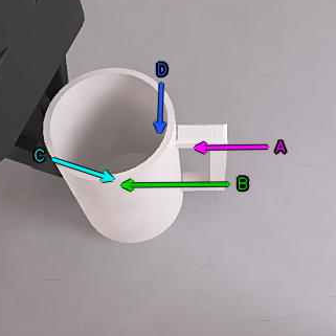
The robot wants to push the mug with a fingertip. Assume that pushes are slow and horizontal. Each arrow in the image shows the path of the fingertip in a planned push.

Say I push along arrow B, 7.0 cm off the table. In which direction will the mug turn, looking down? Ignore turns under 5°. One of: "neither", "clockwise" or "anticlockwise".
clockwise
